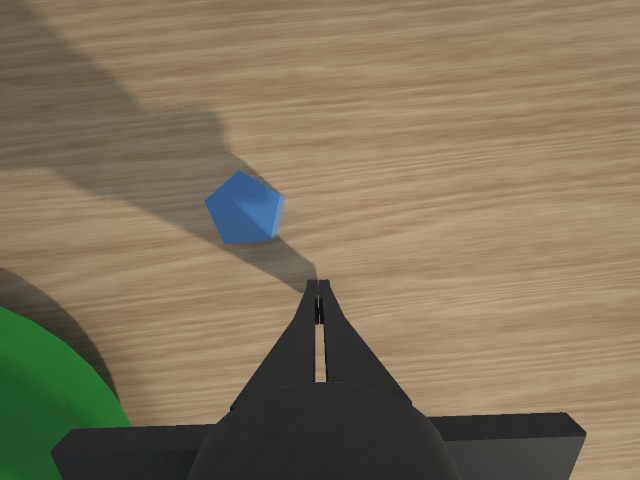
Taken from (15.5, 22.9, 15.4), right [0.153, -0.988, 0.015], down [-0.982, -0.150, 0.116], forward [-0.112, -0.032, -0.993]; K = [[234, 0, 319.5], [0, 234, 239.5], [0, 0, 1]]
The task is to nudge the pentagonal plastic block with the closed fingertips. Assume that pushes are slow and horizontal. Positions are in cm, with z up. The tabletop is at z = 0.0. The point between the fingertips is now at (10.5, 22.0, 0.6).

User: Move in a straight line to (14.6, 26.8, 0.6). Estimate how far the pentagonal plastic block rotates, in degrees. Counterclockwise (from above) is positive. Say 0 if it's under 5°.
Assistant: 0
